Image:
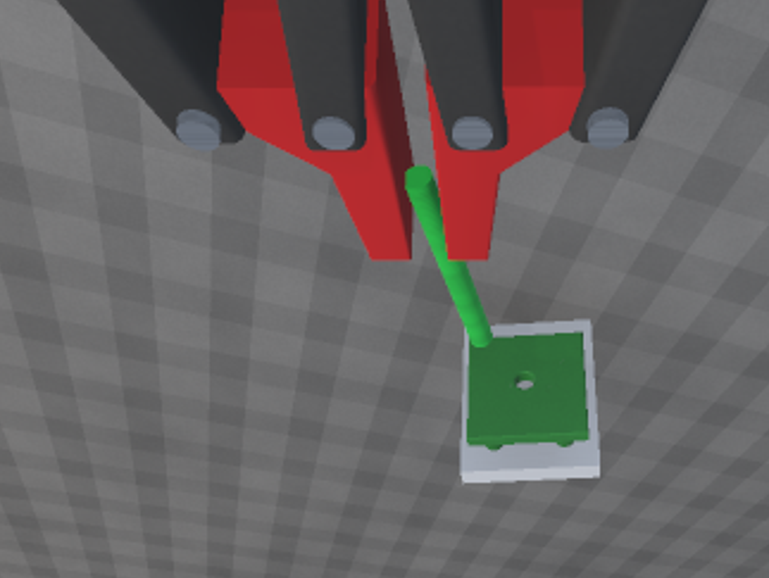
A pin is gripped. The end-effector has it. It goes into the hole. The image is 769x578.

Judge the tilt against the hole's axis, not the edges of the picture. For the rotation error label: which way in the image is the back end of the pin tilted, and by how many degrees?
Left, 8°
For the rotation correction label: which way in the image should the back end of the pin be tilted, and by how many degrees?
Right, 8°
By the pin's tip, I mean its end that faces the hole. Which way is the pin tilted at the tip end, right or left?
Right
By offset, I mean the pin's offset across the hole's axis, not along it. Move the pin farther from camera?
Yes
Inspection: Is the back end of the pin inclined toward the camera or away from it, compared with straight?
The back end is inclined 6° toward the camera.
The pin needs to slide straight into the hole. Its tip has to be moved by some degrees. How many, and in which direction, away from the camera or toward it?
6 degrees, toward the camera.
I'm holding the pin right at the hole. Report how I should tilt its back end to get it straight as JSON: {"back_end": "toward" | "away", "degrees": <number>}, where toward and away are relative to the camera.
{"back_end": "away", "degrees": 6}
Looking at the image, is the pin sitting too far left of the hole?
Yes
